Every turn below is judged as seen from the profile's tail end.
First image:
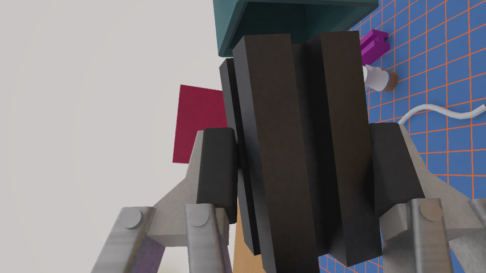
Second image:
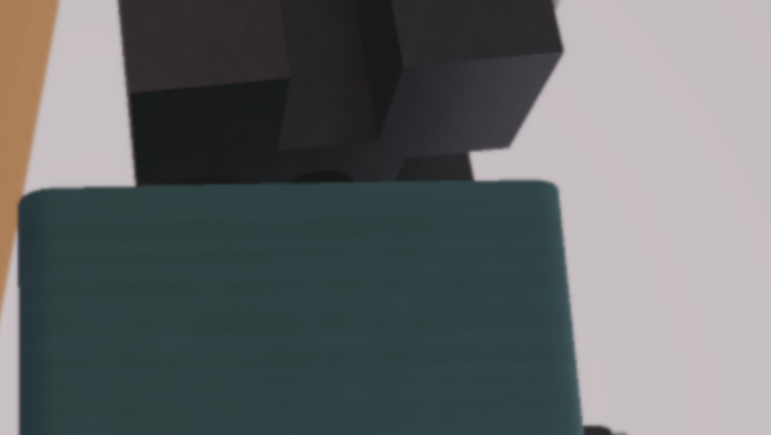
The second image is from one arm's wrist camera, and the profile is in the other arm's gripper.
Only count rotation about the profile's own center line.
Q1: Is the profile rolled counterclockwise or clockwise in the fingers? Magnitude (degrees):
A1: Clockwise, 19°
